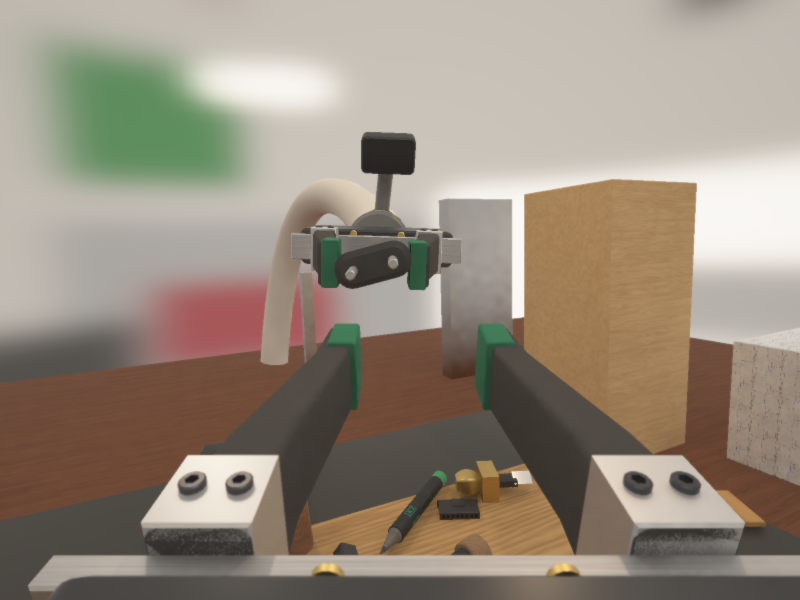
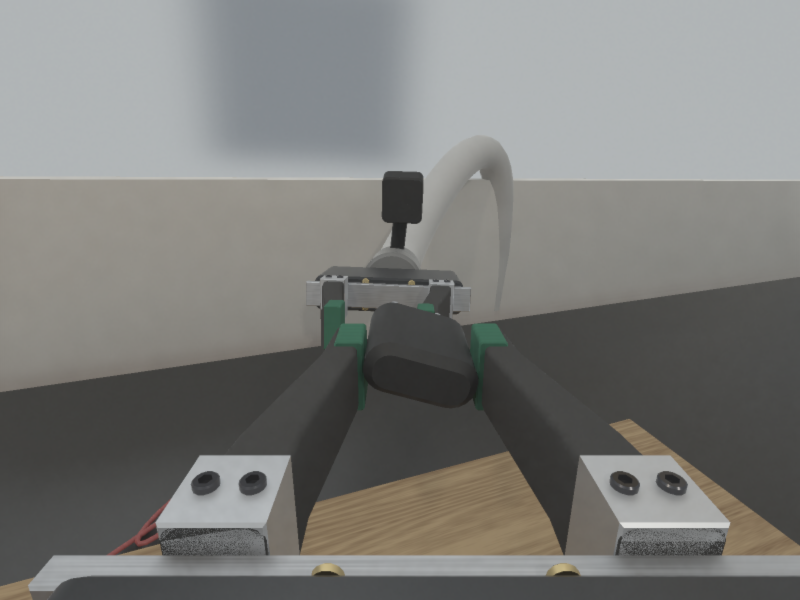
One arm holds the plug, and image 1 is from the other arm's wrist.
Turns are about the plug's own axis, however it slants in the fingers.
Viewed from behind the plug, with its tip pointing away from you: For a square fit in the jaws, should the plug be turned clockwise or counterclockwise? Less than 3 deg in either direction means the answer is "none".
Counterclockwise
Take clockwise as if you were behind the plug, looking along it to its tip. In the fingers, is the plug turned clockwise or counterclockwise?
Clockwise
